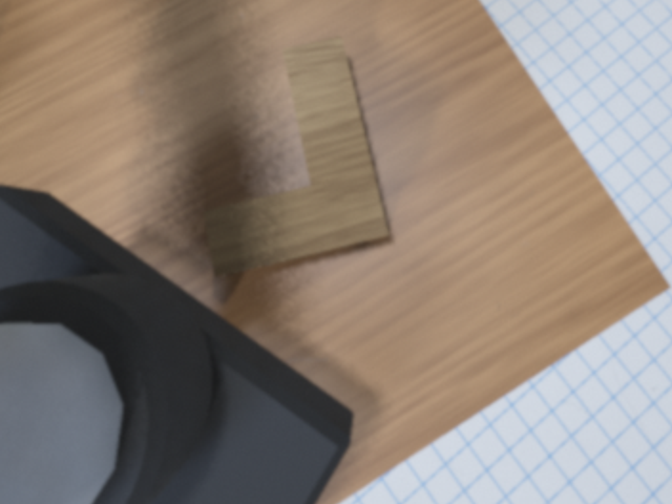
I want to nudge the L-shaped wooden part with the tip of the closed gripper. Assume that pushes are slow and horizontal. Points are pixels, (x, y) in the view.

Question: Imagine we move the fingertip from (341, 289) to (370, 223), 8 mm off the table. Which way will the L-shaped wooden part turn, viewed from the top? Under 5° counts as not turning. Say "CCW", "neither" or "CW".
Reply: CCW

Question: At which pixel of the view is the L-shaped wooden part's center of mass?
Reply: (313, 172)

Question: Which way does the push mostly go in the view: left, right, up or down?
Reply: up
